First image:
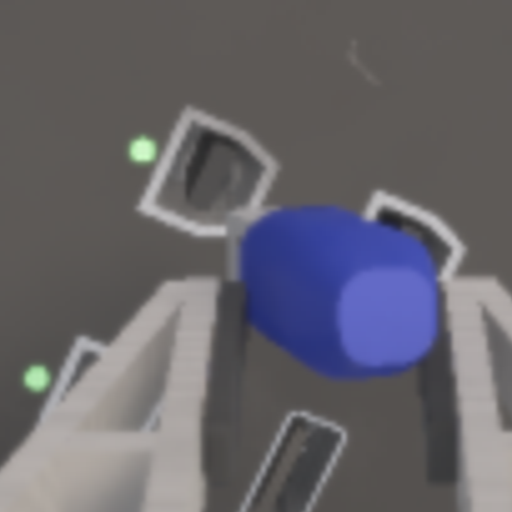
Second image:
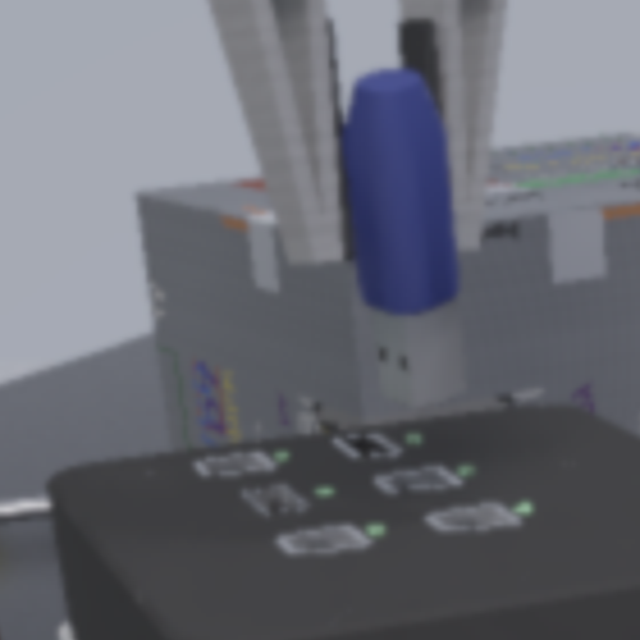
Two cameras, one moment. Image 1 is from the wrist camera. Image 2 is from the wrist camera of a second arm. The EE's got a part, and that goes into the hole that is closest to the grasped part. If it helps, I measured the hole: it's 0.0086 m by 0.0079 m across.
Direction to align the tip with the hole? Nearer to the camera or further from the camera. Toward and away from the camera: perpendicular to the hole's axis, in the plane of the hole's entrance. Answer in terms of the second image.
further

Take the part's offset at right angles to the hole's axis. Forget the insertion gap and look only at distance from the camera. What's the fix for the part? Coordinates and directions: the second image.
Move it away from the camera.

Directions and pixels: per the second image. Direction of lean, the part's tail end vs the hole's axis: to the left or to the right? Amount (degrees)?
0 deg

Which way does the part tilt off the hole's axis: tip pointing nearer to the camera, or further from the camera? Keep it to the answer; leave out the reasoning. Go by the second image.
further

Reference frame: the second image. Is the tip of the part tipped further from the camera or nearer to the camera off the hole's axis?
further

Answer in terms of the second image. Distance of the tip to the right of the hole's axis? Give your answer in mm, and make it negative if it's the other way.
-4.8

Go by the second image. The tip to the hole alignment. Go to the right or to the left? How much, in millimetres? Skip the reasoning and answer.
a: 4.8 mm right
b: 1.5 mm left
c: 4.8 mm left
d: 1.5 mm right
a

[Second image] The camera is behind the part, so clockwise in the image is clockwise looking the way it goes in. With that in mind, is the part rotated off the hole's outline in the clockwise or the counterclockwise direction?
It's rotated off in the counterclockwise direction.

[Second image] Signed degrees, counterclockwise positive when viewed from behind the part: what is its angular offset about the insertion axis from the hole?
+26
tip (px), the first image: (270, 254)
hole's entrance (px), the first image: (212, 179)
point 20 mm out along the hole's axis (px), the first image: (217, 246)
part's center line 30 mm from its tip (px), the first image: (363, 304)
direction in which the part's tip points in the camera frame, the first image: [-0.26, -0.10, 0.96]
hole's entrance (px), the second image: (471, 518)
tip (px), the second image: (420, 393)
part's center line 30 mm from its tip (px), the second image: (394, 138)
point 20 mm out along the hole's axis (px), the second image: (457, 350)
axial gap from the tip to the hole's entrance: 15.6 mm
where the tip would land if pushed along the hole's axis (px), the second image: (432, 524)
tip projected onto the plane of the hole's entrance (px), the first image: (261, 202)

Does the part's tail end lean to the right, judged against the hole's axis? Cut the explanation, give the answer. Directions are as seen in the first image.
yes

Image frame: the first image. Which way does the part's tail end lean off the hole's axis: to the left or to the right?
right
